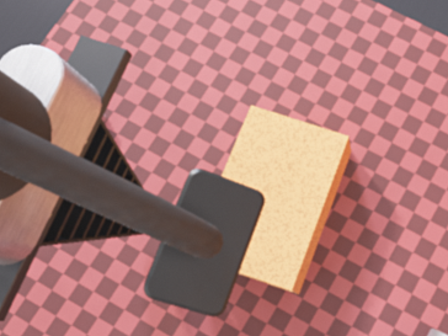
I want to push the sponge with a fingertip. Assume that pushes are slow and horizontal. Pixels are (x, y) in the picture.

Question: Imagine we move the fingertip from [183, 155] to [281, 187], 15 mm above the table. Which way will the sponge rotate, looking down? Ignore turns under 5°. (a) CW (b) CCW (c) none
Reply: a
